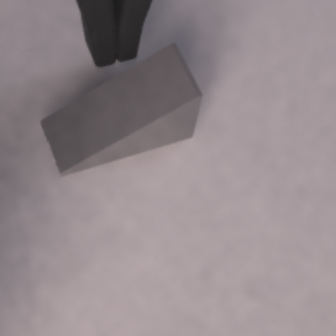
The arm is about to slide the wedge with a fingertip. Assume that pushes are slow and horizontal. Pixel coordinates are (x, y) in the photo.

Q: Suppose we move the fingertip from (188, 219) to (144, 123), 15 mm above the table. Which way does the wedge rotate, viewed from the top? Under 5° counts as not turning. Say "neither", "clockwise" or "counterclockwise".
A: neither
